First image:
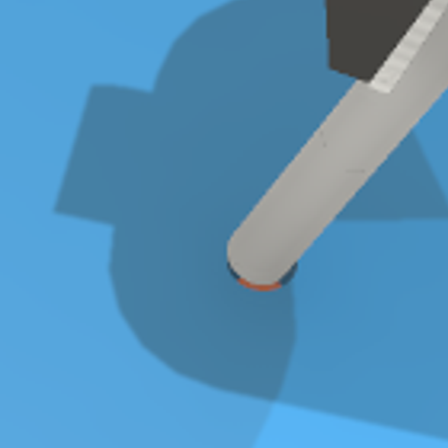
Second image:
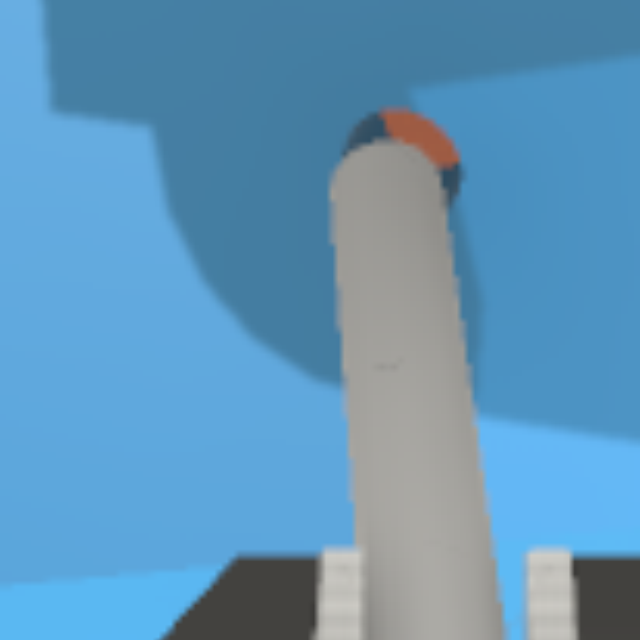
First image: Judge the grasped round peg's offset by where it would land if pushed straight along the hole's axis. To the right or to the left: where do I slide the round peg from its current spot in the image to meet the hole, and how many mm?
To the right, 0.6 mm
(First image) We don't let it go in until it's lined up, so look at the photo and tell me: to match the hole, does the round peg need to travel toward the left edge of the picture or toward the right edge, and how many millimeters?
Toward the right edge, 0.6 mm
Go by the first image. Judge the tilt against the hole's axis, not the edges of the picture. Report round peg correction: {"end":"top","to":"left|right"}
{"end":"top","to":"left"}
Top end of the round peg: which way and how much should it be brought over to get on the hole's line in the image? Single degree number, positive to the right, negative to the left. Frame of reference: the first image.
-18°
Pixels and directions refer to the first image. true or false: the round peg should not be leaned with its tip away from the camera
true
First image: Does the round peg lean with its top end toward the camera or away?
toward
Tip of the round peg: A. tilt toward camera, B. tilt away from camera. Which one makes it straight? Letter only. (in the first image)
A
